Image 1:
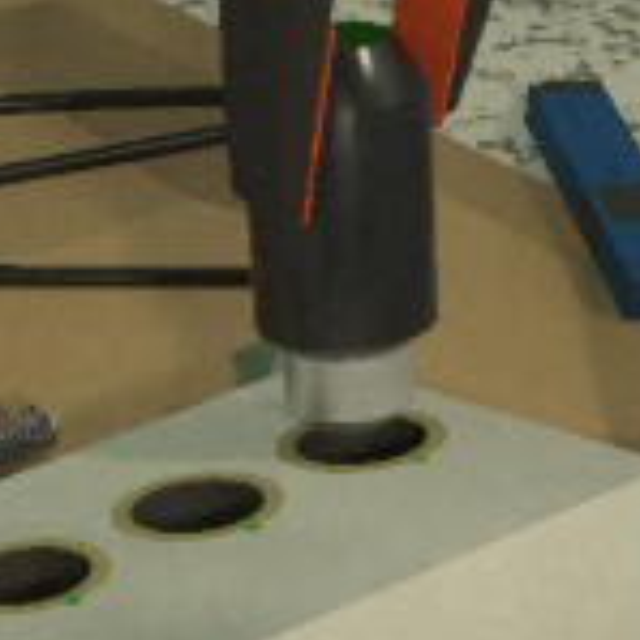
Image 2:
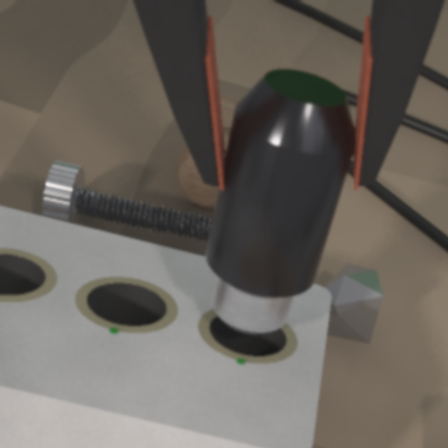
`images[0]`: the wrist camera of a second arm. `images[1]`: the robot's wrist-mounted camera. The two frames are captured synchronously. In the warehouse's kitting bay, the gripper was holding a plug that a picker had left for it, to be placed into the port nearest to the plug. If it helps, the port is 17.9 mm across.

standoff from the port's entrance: 0.0038 m
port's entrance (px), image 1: (360, 440)
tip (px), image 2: (247, 317)
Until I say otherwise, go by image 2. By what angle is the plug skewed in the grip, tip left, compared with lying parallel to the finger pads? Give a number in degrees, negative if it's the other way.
13
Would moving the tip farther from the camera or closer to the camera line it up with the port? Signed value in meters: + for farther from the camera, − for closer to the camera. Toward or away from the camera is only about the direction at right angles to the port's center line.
-0.0005
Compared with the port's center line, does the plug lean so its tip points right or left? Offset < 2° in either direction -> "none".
none
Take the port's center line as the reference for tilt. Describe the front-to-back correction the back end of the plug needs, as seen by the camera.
Leaning away from the camera
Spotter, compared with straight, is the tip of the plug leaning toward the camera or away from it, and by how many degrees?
Away from the camera, 3°
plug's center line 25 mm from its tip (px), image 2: (272, 219)
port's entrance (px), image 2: (248, 333)
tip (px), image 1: (350, 415)
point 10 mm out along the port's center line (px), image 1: (353, 372)
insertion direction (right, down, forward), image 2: [-0.22, 0.75, 0.62]
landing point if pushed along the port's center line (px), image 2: (244, 331)
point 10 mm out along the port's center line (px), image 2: (256, 295)
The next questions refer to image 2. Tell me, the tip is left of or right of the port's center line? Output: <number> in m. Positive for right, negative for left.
-0.0009
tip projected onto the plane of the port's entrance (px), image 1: (353, 441)
